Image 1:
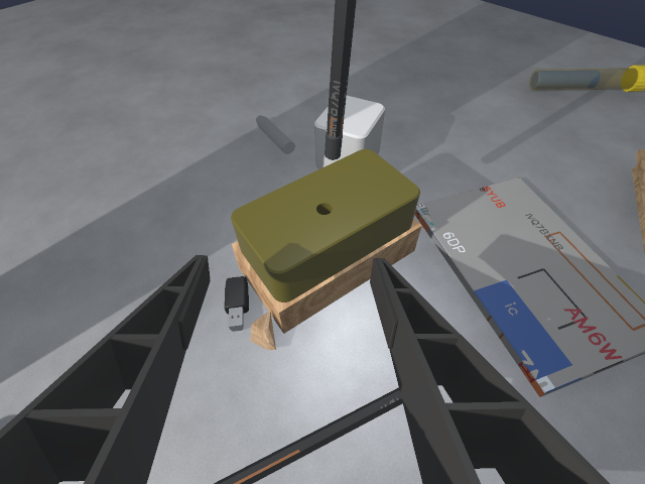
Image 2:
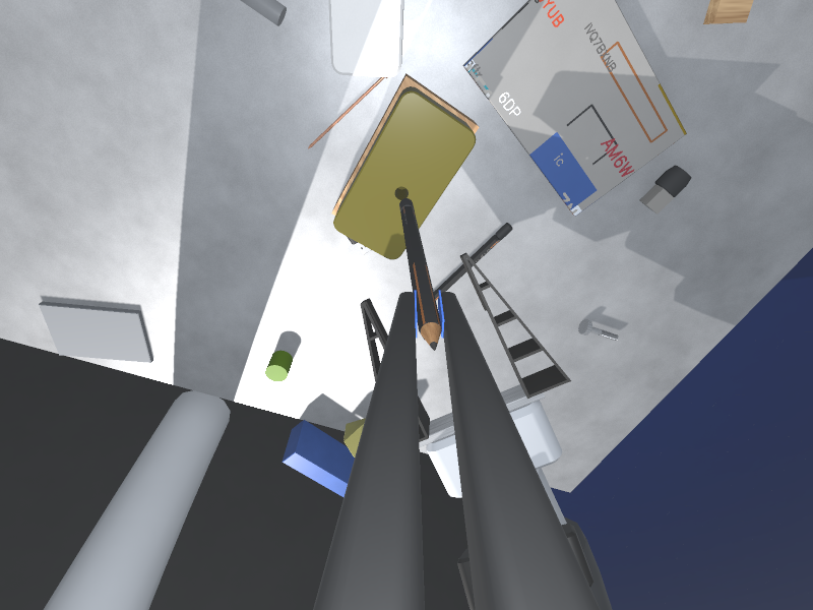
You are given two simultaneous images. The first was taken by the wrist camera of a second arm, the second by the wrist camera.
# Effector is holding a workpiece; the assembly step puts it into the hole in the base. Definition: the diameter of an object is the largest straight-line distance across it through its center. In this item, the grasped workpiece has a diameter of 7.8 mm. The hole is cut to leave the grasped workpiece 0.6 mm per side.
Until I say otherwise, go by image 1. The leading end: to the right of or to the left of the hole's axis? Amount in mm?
right, 4 mm
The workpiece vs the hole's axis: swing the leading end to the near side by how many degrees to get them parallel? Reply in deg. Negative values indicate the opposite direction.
+1
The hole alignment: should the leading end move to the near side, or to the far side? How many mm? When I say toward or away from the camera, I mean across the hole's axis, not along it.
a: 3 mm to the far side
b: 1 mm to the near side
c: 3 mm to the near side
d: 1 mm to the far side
c
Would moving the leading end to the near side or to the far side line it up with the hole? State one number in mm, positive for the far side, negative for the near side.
-3
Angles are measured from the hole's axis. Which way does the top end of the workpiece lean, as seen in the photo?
Right
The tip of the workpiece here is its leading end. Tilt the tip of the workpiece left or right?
Right
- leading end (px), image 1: [332, 156]
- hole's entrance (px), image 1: [324, 208]
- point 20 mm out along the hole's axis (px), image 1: [323, 182]
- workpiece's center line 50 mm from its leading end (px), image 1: [341, 52]
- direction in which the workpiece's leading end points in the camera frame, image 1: [-0.05, 0.61, 0.79]
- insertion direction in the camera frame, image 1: [0.02, 0.62, 0.78]
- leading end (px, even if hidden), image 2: [406, 204]
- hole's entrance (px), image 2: [401, 193]
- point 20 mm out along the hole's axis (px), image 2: [401, 203]
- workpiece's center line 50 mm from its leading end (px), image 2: [412, 237]
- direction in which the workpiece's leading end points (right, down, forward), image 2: [-0.06, -0.52, 0.85]
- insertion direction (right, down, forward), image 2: [0.00, -0.53, 0.85]
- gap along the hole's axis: 34 mm
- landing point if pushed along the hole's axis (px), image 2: [406, 187]
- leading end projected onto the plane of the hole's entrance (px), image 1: [332, 205]
